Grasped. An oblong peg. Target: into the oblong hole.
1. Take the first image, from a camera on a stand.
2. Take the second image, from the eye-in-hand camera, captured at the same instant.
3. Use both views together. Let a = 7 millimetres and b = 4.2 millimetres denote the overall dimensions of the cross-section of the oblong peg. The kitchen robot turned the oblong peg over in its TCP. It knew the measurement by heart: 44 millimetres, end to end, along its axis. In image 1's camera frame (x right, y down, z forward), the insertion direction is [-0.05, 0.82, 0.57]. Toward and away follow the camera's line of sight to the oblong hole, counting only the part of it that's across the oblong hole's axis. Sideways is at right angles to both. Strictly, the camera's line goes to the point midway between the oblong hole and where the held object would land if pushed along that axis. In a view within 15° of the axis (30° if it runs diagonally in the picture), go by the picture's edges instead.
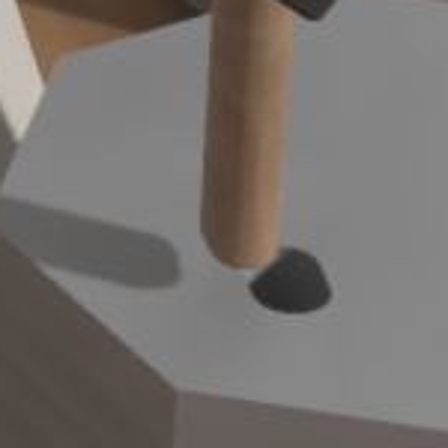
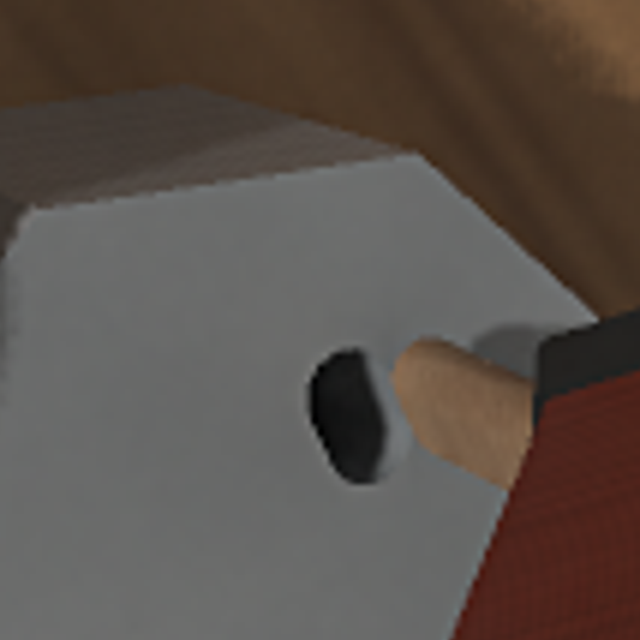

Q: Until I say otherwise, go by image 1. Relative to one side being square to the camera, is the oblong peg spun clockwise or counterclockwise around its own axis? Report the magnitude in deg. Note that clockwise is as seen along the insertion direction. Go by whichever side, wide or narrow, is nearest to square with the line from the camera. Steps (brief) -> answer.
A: Across its tip, its midline runs from (205,247) to (269,242)
Square to the camera, that would run from (204,242) to (270,246)
So it's rolled about 16° counterclockwise
Answer: Counterclockwise, 16°
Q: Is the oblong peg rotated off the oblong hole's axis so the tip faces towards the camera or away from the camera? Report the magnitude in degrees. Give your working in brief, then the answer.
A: Tip at (237,244)
10 mm back along its center line: (246,104)
If it were straight, that would be at (247,108)
The difference has a component of 4.2 px away from the camera
At about 8.18 px/mm, that's 4.2 / 8.18 = 0.5 mm
Its back end leans asin(0.5 / 10) = 3° that way, so its tip points towards the camera
Answer: Towards, 3°
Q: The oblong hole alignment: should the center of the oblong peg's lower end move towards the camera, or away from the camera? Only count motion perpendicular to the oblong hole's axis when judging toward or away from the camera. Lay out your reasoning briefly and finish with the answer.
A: Image 1: tip at (237,244), oblong hole at (286,279)
Image 2: tip at (433,394), oblong hole at (359,417)
Let g be the gap along the axis, d the offset away from image 1's camera, and s the offset to the right in image 1
s ≈ -3.3 mm
In image 1 it looks 1.9 mm out along the axis: 0.84 g + 0.54 d = 1.9
In image 2 it looks -2.7 mm across the axis (down is positive): 0.79 d + 0.61 s = -2.7
Solving: g = 2.8 mm, d = -0.9 mm
Answer: Away
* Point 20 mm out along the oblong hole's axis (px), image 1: (309,4)
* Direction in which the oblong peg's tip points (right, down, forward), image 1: [-0.04, 0.85, 0.53]
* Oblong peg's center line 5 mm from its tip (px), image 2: (479,416)
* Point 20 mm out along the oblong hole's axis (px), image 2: (539,495)
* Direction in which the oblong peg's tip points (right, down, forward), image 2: [-0.53, -0.12, 0.84]
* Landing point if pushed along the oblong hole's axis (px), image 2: (408,384)
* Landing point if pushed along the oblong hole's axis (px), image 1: (234,283)
